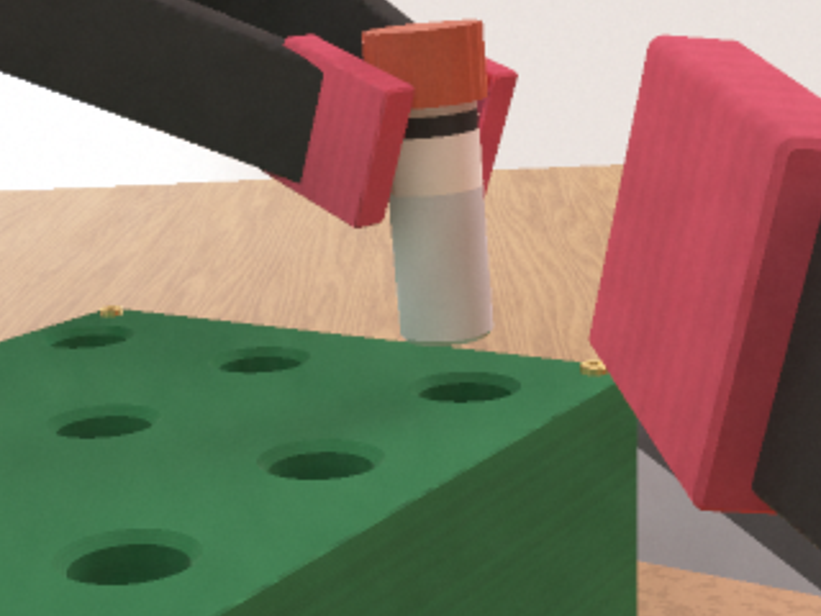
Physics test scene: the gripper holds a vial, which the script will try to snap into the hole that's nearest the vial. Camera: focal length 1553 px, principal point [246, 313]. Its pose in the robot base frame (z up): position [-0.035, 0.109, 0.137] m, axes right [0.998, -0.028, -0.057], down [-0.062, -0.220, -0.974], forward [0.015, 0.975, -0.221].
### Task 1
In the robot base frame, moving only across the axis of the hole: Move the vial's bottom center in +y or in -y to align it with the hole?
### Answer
+y
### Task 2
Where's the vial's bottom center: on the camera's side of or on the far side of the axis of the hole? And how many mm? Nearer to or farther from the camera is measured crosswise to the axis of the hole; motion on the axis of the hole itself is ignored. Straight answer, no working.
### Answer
4.1 mm to the camera's side
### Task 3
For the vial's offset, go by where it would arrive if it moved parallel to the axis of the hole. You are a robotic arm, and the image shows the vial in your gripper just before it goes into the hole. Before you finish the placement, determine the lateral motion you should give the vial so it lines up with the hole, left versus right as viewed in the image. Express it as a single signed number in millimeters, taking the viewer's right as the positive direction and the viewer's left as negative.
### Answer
+2.6 mm
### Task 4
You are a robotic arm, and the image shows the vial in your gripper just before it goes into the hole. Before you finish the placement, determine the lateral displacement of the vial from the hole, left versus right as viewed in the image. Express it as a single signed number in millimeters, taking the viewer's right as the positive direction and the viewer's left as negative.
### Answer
-2.6 mm
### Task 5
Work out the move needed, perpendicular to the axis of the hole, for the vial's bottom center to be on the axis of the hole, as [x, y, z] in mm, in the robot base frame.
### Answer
[3.2, 3.6, 0.0]
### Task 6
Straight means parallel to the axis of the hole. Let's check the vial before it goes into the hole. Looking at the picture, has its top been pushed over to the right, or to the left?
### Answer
Left
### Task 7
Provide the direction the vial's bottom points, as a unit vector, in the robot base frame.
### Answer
[0.05, 0.01, -1.00]
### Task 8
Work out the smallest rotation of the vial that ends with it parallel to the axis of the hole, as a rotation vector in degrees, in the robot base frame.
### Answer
[-1, 3, 0]
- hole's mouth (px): [464, 386]
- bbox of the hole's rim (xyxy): [417, 374, 511, 399]
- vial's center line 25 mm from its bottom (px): [435, 186]
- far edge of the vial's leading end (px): [447, 324]
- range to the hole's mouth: 26.6 cm
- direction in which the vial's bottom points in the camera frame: [0.11, 0.97, 0.23]
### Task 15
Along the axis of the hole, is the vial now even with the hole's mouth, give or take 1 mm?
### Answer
no
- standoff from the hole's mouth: 10.0 mm
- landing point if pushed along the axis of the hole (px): [448, 393]
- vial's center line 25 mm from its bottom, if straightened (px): [442, 185]
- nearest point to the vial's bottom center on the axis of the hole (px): [462, 328]
